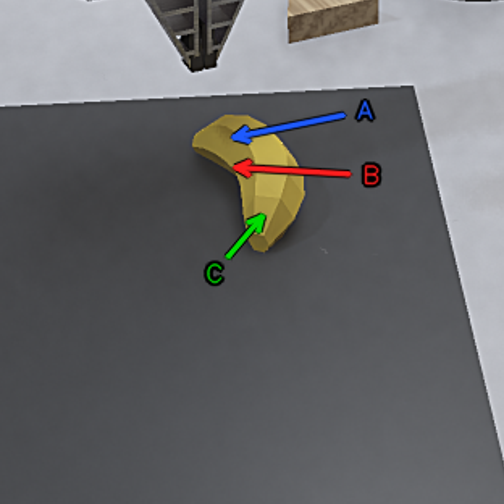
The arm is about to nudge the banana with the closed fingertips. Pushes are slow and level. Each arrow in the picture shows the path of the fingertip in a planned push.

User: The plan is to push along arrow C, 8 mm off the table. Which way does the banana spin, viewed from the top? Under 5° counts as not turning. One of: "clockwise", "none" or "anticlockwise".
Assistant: anticlockwise
